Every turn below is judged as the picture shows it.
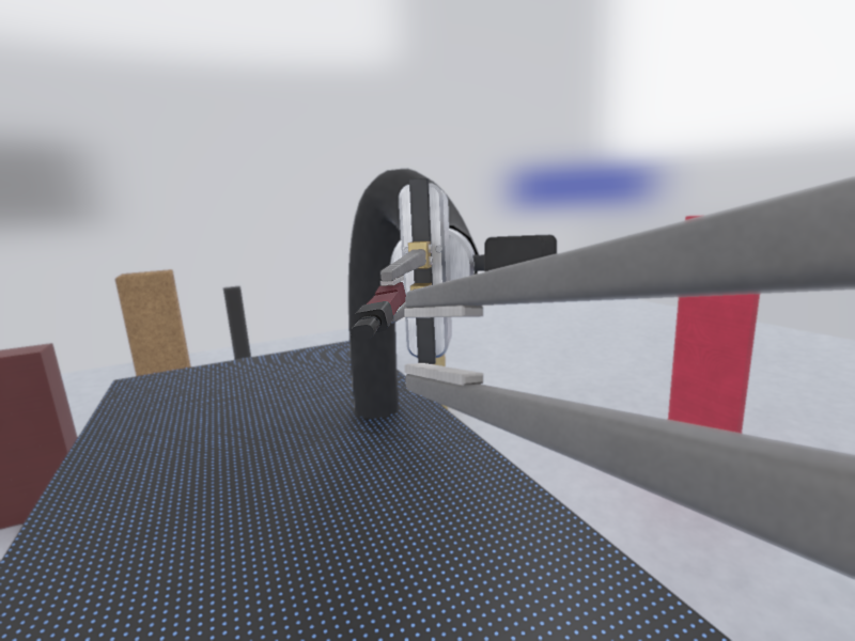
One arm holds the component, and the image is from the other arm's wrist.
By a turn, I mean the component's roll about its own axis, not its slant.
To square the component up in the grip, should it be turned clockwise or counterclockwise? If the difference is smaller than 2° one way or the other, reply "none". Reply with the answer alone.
clockwise
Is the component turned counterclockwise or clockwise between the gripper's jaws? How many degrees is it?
9° counterclockwise
